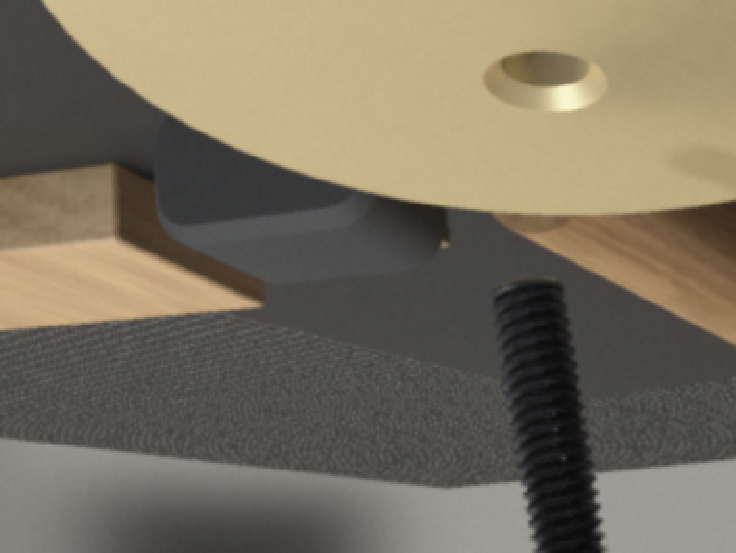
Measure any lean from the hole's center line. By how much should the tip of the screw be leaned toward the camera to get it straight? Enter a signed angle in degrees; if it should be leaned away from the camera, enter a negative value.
2°
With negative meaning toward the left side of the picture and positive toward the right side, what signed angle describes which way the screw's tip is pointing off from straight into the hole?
-8°
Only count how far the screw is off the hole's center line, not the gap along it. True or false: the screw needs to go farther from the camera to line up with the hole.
False
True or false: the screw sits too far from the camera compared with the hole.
True
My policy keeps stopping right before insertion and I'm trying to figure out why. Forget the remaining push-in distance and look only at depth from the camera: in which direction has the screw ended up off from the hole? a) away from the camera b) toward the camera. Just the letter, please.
a
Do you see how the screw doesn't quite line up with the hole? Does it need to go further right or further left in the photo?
It needs to go further right.
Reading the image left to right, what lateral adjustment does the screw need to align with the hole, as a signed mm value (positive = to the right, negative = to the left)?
+2.4 mm
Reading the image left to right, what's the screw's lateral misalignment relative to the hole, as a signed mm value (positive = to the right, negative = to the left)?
-2.4 mm
